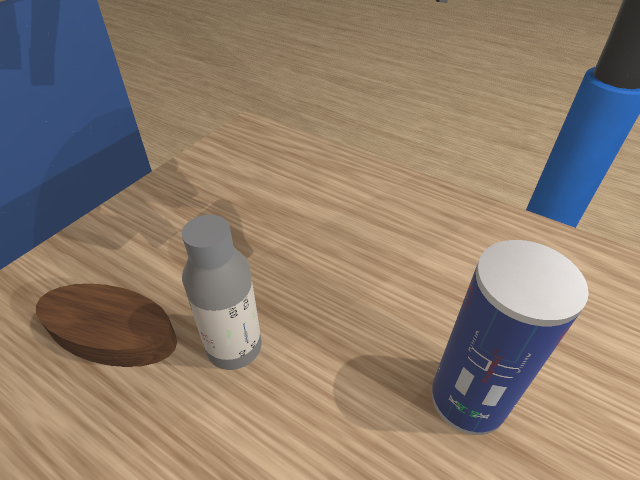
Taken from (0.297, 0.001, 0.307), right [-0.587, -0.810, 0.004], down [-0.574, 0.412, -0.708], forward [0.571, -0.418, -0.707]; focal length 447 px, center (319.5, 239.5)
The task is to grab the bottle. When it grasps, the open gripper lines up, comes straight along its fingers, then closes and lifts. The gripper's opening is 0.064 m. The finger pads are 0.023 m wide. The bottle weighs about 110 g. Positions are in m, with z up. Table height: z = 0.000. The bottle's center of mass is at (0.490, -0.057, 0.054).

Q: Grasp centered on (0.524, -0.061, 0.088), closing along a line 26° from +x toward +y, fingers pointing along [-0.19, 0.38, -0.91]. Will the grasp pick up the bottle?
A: No.
